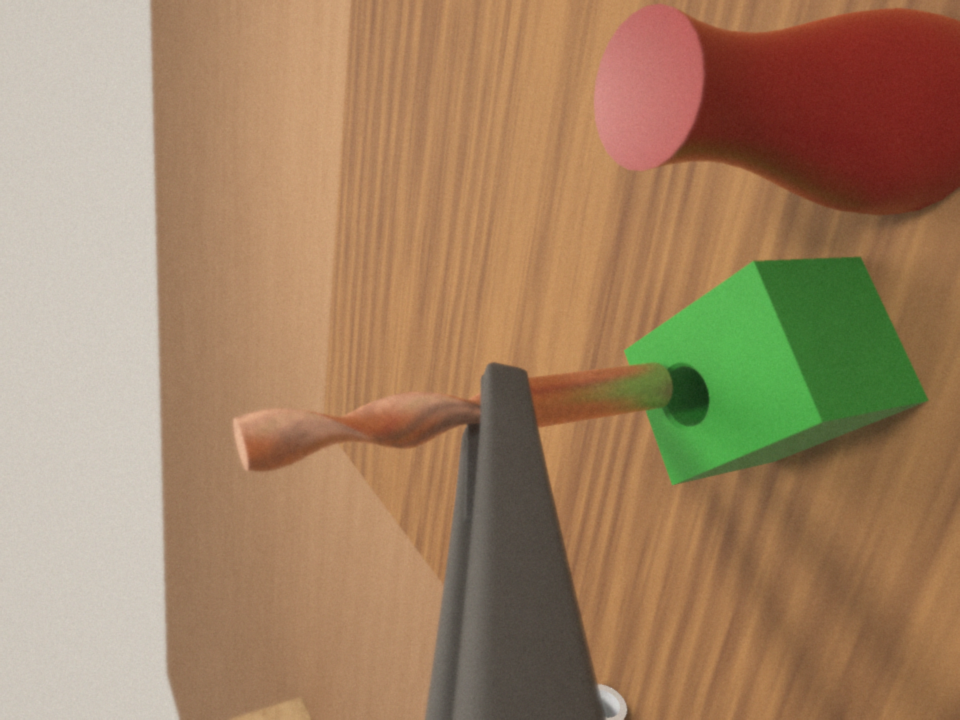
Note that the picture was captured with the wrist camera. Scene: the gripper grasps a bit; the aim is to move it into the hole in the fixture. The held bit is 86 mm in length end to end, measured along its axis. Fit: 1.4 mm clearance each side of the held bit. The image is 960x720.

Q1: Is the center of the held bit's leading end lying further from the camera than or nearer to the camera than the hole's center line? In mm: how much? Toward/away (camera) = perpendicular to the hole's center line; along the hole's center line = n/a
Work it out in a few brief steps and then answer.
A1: Leading end at (659, 384), hole at (683, 396)
Gap along the axis ≈ 2.2 mm
Pushed straight in, it lands at (667, 383)
Its miss has a component of 14.2 px further from the camera
Scale that way ≈ 3.46 px/mm
Offset = 14.2 / 3.46 = 4.1 mm
Answer: Further, 4.1 mm
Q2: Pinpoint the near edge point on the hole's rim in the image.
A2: (705, 393)
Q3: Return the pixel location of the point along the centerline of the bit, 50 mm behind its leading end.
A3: (446, 414)
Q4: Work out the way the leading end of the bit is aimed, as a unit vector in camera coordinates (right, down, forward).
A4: [0.86, -0.09, 0.51]
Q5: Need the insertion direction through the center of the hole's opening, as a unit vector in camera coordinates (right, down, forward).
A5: [0.86, -0.09, 0.51]
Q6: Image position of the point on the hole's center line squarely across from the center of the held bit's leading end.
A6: (675, 398)
